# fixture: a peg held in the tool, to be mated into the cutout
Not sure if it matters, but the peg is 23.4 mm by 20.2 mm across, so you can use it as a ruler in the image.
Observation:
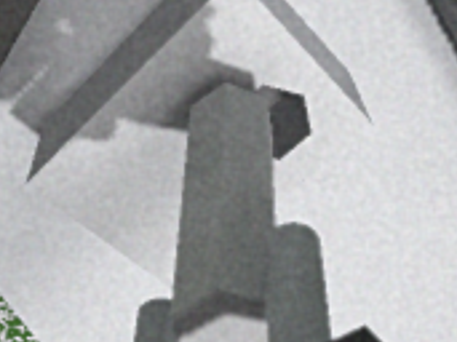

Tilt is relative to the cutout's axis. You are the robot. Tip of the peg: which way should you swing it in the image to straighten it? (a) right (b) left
b
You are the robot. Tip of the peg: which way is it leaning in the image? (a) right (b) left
a
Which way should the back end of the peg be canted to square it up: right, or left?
It should be canted right.
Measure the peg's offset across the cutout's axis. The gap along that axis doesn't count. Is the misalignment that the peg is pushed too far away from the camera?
No
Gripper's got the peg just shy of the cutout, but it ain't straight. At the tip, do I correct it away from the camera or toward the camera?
Away
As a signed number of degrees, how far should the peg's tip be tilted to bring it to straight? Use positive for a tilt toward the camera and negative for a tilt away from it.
-4°
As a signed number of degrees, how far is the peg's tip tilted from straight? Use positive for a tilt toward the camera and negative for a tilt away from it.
+4°
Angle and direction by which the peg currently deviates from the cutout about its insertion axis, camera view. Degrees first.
5° clockwise
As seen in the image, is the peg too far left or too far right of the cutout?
Too far left
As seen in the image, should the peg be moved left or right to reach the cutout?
Right
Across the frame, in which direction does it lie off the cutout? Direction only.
left
